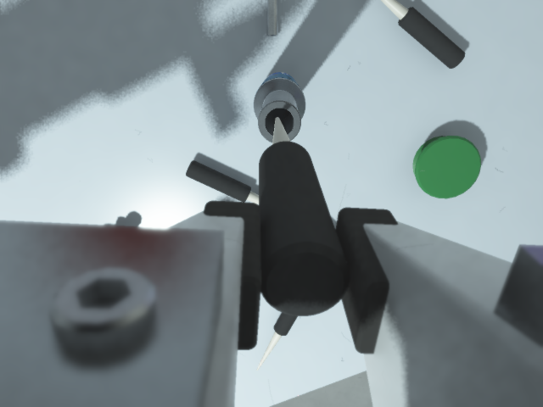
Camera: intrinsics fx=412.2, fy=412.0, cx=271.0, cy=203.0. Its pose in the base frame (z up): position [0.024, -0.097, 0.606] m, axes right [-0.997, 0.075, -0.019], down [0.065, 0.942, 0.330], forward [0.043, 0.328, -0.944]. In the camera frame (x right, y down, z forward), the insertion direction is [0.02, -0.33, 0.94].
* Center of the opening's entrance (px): (279, 122)
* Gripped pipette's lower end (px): (277, 119)
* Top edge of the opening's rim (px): (279, 107)
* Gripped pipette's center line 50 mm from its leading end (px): (287, 177)
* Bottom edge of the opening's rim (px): (279, 137)
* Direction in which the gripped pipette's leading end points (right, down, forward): [-0.03, -0.44, 0.90]
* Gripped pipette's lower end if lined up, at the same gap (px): (279, 124)
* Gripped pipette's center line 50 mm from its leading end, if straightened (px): (276, 151)
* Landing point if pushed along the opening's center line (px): (277, 118)
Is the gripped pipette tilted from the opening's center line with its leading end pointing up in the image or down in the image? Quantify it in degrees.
Up, 7°
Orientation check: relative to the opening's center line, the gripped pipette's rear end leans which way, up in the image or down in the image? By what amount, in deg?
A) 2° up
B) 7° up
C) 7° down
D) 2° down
C
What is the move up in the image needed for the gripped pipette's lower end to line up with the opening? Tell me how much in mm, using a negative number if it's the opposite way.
-1.5
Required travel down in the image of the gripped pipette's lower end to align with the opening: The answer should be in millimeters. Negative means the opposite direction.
+1.5
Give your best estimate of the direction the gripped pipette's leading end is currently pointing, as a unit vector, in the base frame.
[0.04, -0.12, -0.99]
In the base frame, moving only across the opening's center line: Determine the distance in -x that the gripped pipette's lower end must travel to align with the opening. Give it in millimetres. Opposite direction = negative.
+0.6
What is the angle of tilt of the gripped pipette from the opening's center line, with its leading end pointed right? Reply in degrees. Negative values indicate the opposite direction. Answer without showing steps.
-3
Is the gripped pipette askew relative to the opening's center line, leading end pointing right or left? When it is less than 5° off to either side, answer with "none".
none
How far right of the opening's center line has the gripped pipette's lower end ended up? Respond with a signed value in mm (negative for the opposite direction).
-0.7
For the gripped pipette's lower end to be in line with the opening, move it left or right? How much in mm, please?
Right, 0.7 mm
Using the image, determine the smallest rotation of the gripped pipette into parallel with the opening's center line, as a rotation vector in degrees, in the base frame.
[7, 2, 0]
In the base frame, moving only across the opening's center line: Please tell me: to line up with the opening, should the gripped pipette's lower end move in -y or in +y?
+y
